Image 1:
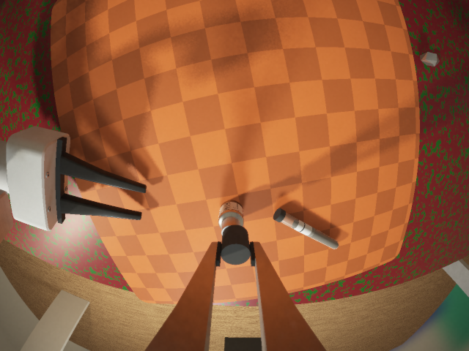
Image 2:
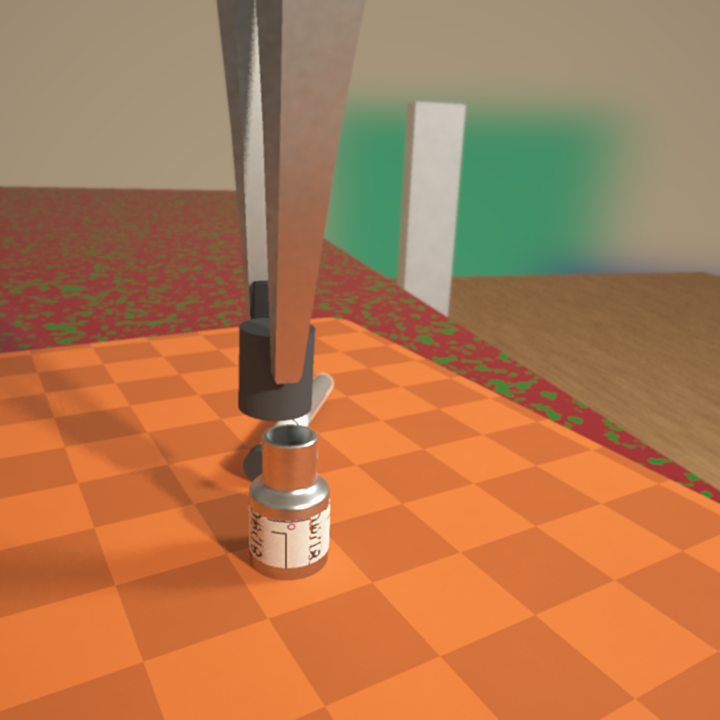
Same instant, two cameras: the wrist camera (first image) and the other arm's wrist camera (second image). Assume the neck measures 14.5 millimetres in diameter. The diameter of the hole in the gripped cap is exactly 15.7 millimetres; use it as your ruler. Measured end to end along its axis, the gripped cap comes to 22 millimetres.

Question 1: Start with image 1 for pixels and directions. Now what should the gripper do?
Move the gripped cap 3.5 mm left and 3.2 mm away from the camera. Then slide it straight on.
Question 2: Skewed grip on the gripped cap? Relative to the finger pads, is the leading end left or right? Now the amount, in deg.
Left, 0.7°
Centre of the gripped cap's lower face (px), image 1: [235, 235]
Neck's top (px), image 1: [230, 233]
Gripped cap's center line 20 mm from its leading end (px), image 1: [235, 253]
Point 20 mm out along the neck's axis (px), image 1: [230, 249]
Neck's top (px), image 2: [290, 435]
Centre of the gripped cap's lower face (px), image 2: [275, 407]
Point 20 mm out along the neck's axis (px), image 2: [290, 362]
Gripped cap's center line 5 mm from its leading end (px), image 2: [275, 389]
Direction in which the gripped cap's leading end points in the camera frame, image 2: [-0.07, 0.95, 0.30]
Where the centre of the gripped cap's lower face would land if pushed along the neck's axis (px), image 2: [275, 430]
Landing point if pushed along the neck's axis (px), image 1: [235, 230]
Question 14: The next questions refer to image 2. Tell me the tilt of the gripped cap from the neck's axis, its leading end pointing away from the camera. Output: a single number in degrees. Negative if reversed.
-1.1
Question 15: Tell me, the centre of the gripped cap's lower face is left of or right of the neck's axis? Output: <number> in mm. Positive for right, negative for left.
-3.9
